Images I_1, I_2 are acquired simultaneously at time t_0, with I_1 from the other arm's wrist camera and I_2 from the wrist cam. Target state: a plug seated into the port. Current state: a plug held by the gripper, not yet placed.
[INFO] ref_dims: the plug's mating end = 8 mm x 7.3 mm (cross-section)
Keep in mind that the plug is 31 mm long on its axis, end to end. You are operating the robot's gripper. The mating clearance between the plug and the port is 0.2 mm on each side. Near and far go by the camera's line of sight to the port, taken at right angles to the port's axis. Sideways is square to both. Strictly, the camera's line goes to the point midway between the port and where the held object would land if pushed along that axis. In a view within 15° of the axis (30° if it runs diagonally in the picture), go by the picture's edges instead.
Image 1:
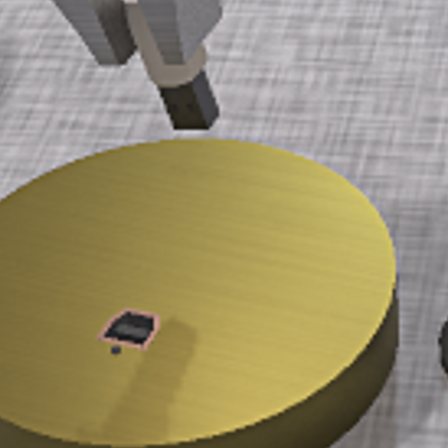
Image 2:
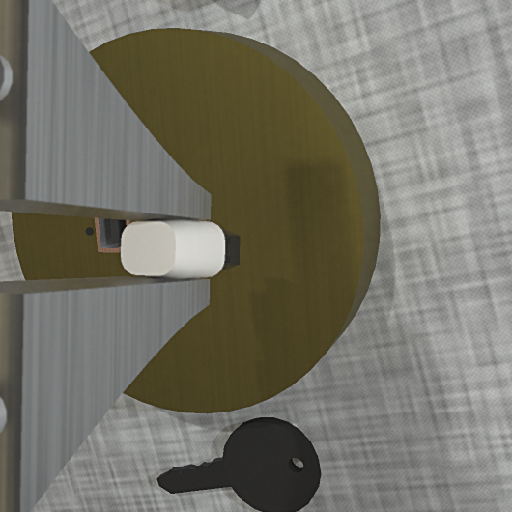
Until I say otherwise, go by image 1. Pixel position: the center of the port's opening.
[131, 327]
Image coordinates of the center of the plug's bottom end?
[199, 120]
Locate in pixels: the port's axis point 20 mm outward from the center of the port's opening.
[115, 249]
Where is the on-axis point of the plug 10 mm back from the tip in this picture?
[183, 78]
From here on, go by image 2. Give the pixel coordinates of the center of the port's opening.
[113, 231]
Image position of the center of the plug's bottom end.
[222, 249]
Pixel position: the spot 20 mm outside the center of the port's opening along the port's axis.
[66, 248]
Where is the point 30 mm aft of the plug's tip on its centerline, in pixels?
[149, 248]
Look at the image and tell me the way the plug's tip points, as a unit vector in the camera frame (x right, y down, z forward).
[0.44, 0.01, 0.90]
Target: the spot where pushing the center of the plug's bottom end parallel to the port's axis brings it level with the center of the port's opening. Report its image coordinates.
[261, 228]
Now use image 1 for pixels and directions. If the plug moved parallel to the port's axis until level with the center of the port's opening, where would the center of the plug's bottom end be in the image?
[213, 206]
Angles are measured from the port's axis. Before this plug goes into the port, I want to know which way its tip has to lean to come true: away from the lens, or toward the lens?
Away from the lens
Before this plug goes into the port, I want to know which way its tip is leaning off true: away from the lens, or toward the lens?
Toward the lens
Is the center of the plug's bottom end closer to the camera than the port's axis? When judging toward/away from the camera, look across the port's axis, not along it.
no
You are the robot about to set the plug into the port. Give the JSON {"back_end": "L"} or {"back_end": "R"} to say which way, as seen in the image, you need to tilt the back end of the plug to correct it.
{"back_end": "R"}
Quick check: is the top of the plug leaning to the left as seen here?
Yes.
